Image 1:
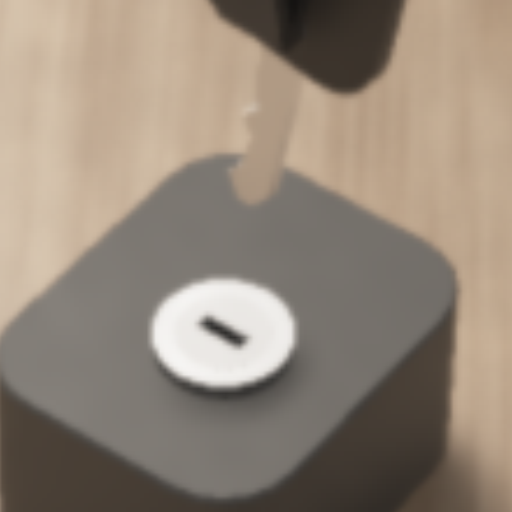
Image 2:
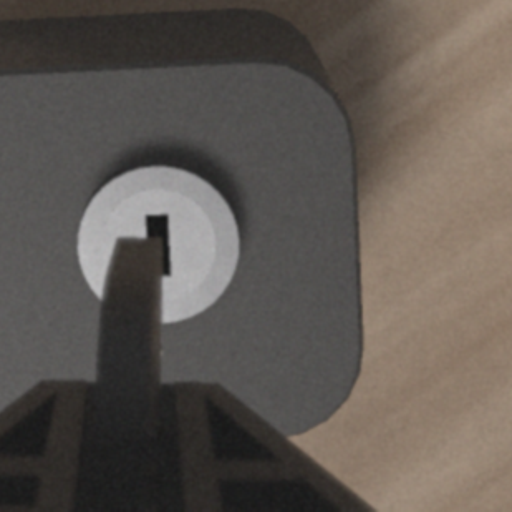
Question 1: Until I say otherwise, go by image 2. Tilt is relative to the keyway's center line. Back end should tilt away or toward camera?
away
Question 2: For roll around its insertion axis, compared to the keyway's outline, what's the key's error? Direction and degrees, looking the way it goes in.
Clockwise 4°
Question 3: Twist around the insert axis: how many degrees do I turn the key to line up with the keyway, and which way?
4°, counterclockwise
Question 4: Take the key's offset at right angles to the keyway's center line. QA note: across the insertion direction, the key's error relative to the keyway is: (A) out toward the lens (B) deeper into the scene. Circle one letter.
A
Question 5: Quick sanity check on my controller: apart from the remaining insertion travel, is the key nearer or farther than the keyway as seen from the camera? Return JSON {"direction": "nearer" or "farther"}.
{"direction": "nearer"}
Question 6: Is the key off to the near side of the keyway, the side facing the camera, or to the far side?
near
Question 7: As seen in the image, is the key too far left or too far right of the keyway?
Too far left
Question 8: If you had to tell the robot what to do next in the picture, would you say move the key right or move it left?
I'd say move it right.
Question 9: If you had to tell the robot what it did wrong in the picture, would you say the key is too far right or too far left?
I'd say it's too far left.
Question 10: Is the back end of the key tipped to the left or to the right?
left
